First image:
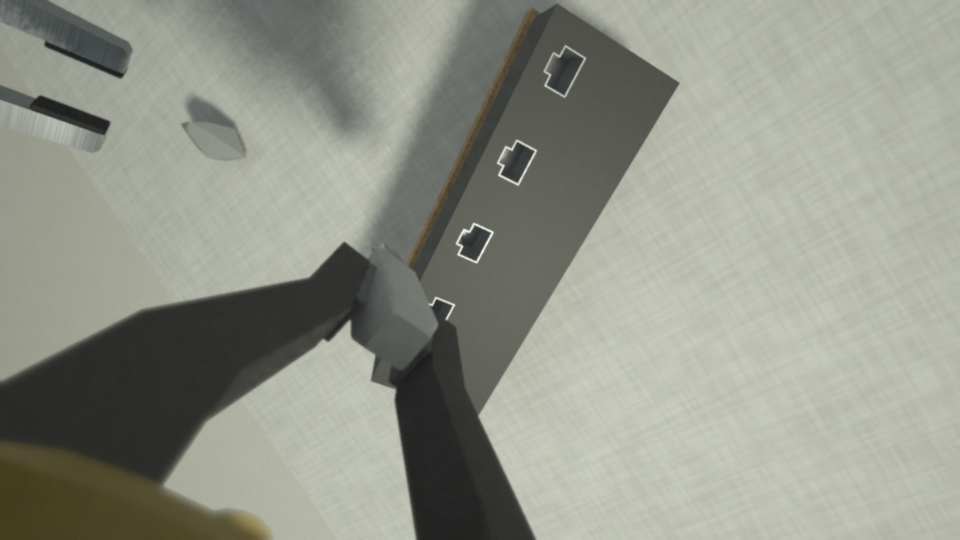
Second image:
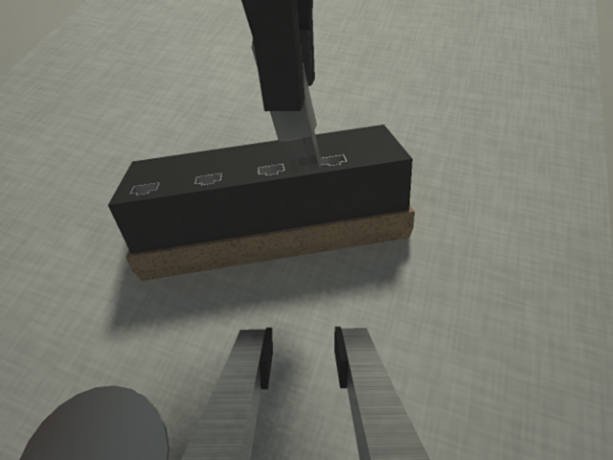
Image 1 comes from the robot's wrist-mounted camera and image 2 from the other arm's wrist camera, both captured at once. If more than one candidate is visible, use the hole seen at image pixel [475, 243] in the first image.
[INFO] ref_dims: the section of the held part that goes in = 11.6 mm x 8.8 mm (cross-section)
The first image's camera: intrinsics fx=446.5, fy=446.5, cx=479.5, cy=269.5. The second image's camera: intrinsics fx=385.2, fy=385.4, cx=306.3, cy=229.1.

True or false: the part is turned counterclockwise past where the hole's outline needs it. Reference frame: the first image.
False
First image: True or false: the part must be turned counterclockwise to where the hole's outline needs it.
True
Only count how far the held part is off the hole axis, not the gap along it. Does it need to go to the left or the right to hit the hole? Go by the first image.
right
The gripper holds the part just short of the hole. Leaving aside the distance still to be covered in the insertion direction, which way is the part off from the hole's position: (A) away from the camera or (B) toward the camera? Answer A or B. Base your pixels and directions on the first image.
A
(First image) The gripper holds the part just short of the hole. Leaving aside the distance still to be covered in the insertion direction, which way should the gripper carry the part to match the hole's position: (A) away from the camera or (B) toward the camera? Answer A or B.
B
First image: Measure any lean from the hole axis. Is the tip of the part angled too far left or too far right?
Too far left
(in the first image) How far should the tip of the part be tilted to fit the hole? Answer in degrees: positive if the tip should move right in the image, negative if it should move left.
+9°
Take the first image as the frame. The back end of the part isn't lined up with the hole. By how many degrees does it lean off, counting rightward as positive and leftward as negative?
+9°
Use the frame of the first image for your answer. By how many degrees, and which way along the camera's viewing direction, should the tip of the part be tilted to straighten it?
4° toward the camera
